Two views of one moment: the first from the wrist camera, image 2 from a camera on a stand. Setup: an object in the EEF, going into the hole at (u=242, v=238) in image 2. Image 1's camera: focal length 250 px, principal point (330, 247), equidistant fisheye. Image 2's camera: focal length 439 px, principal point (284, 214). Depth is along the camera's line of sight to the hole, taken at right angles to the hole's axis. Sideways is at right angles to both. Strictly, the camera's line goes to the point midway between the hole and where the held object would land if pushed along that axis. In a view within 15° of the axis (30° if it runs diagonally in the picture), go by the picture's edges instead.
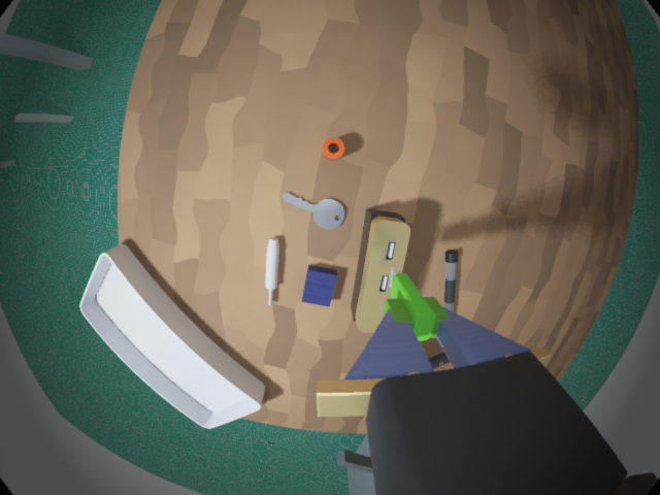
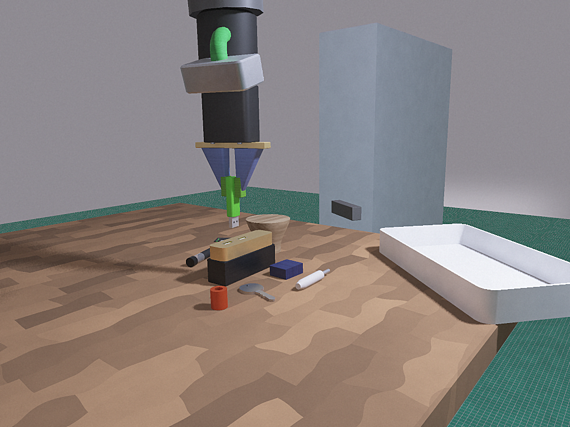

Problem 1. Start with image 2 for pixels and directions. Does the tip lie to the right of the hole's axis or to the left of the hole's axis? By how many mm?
8 mm left

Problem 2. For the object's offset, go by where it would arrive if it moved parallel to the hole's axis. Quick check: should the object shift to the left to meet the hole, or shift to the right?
It should shift to the right.

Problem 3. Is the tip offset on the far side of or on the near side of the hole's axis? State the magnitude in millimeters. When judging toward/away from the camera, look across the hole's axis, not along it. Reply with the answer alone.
9 mm to the near side

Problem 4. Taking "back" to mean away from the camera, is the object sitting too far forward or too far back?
too far forward
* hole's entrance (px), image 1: (383, 283)
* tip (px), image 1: (393, 276)
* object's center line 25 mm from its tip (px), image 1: (405, 295)
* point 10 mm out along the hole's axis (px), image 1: (387, 290)
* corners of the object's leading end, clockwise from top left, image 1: (391, 267), (398, 267), (396, 285), (389, 285)
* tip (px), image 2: (234, 226)
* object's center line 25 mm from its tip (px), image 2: (233, 203)
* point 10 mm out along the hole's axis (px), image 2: (241, 229)
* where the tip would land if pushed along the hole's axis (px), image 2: (234, 240)
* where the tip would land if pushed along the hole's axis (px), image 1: (388, 267)

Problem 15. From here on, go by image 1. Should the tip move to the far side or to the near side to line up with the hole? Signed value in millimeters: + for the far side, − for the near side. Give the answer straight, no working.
9
